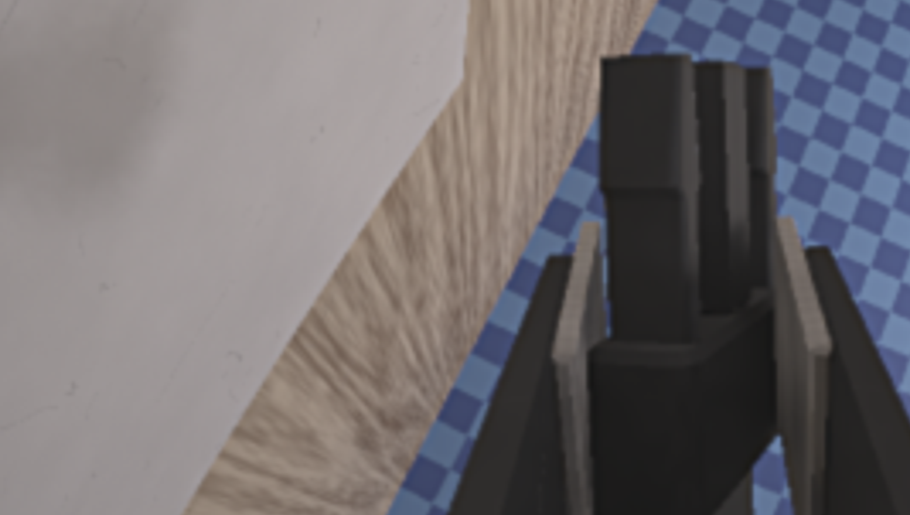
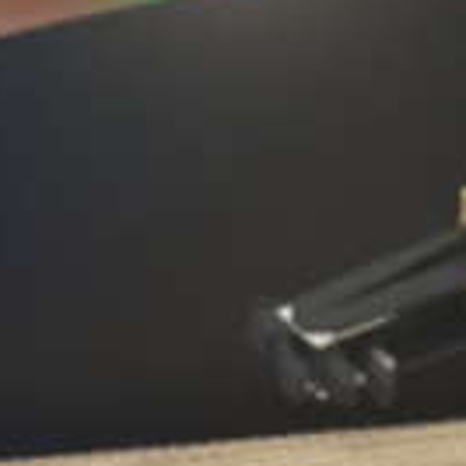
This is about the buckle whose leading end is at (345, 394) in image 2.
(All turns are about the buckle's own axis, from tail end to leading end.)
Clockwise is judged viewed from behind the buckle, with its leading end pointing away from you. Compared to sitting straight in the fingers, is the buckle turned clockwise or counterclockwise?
Counterclockwise

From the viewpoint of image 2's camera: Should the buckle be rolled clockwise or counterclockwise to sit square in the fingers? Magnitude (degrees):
Counterclockwise, 19 deg

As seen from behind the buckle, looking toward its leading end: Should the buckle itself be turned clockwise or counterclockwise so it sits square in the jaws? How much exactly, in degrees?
Clockwise, 19 deg

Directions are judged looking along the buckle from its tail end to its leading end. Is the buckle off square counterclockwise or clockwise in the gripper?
Counterclockwise
